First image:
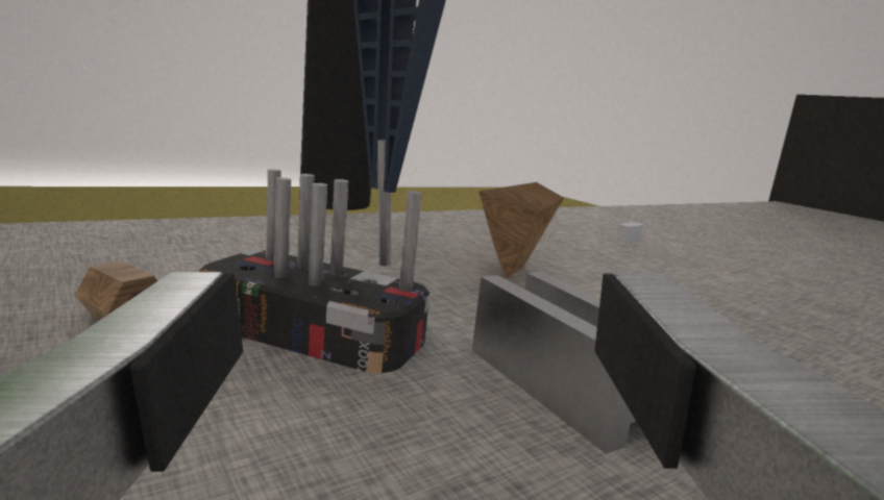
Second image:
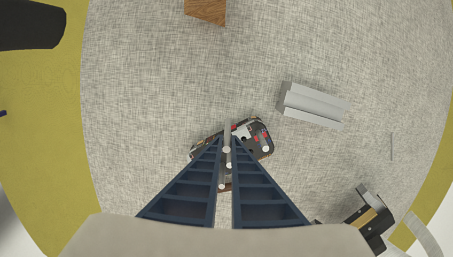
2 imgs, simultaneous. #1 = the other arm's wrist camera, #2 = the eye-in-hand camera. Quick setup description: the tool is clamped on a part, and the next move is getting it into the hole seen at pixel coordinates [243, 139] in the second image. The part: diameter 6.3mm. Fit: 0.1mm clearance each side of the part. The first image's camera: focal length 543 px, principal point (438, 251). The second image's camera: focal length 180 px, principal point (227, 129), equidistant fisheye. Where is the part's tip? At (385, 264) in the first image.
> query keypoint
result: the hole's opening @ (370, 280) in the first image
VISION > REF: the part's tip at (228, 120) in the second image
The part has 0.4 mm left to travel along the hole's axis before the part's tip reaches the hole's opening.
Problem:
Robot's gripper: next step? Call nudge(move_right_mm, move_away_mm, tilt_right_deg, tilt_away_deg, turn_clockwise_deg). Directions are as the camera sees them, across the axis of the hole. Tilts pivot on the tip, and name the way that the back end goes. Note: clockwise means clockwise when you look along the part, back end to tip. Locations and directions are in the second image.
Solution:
nudge(14.2, 24.0, 2, -5, 0)
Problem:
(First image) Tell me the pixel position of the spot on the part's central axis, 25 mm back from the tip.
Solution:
(384, 216)
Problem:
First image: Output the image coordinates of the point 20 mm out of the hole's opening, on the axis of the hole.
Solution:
(373, 239)
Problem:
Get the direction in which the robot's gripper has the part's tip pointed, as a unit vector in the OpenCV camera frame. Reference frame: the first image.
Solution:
[-0.02, 0.95, 0.30]
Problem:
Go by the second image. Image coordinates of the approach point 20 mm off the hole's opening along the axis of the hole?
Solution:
(245, 146)
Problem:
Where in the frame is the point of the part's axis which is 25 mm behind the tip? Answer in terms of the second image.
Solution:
(227, 129)
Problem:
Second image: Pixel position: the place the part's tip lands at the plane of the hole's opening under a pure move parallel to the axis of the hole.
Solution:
(228, 120)
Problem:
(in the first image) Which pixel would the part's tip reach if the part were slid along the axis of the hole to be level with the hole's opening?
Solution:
(385, 264)
